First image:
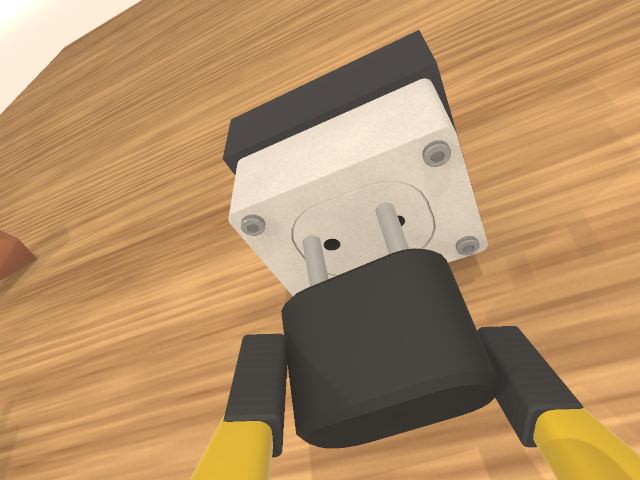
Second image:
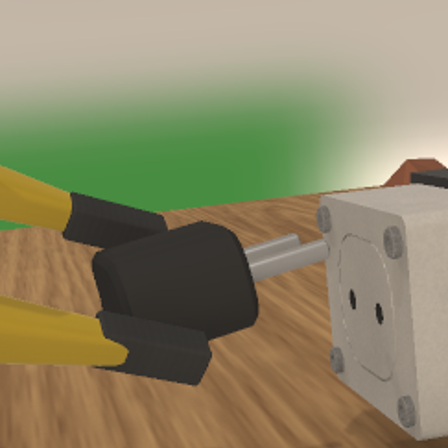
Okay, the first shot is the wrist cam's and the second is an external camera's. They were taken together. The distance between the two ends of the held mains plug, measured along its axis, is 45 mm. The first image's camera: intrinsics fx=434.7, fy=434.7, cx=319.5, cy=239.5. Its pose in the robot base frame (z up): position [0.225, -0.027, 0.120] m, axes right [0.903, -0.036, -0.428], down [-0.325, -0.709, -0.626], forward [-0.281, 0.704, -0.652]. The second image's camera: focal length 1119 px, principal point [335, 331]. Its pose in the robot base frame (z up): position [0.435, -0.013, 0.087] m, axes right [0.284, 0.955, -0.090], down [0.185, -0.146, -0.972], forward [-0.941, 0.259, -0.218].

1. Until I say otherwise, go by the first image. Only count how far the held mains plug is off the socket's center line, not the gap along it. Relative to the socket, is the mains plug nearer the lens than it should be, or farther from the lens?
Nearer
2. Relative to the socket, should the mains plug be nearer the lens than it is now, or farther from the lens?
Farther
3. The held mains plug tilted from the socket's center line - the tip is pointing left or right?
Left
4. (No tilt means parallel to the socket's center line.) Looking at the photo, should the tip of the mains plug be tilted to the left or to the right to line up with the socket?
To the right.
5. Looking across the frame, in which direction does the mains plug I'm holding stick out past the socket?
To the left.
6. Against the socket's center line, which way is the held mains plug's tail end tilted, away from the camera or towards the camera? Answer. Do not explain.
Away
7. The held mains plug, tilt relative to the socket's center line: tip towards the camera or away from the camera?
Towards
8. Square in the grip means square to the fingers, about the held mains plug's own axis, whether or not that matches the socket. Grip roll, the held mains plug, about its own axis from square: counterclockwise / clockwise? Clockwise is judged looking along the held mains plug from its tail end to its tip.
Counterclockwise
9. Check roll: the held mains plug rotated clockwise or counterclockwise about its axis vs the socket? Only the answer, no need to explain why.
Counterclockwise
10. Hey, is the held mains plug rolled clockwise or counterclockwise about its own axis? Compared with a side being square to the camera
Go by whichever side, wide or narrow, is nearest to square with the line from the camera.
Counterclockwise
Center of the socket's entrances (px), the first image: [363, 233]
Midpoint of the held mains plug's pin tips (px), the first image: [346, 224]
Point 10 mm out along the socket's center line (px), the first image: [367, 260]
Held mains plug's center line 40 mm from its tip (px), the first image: [391, 392]
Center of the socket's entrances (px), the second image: [365, 306]
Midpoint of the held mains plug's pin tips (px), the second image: [312, 244]
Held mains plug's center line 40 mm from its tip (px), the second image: [134, 300]
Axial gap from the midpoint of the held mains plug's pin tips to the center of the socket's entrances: 10.9 mm
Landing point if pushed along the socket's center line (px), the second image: [360, 238]
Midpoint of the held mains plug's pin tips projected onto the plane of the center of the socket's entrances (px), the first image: [343, 194]
